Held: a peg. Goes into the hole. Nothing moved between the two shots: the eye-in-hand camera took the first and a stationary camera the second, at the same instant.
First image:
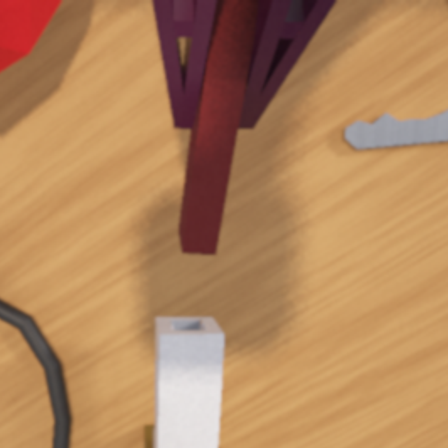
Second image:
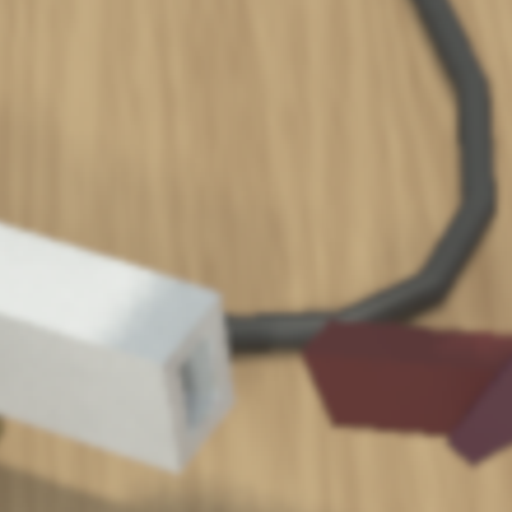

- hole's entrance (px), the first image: (187, 325)
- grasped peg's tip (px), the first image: (196, 243)
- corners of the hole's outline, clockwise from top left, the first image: (170, 319), (199, 319), (206, 330), (174, 330)
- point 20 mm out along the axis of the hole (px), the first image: (191, 230)
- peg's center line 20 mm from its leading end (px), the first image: (212, 131)
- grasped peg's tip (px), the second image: (328, 373)
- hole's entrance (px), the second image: (199, 384)
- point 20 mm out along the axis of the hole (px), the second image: (349, 432)
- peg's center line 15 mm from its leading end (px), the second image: (432, 382)
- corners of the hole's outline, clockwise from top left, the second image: (208, 332), (218, 400), (190, 435), (180, 367)
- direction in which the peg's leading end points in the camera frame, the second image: [-0.81, -0.13, 0.57]
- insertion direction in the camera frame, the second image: [-0.90, -0.31, 0.31]
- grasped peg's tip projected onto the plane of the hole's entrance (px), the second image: (191, 329)
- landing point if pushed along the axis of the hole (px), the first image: (192, 334)
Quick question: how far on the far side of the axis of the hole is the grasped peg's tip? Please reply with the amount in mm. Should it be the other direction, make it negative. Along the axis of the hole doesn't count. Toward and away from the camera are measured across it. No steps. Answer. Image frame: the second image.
-6.5
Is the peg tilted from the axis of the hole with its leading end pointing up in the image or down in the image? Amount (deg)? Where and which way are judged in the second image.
10 deg down
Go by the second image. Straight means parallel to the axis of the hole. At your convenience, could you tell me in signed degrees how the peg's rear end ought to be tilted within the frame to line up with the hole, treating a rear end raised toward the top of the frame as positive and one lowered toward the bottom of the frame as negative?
-10°
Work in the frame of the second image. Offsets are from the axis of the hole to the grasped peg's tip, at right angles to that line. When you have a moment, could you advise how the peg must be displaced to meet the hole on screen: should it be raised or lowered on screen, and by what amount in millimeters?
Lowered, 5.7 mm
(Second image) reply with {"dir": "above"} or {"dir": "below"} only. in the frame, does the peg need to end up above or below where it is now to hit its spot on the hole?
{"dir": "below"}
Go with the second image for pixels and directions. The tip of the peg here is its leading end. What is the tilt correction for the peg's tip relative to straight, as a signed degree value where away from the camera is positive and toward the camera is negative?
-17°
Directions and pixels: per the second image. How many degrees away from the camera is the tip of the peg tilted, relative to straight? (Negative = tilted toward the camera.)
17°
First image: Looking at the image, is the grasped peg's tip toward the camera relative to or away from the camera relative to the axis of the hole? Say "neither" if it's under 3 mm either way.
toward
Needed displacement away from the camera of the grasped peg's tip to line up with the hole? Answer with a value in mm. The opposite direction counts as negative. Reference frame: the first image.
8.6
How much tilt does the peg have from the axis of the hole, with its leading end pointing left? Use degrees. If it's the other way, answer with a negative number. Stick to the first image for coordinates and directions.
6
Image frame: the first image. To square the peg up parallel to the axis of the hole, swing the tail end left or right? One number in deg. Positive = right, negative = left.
-6
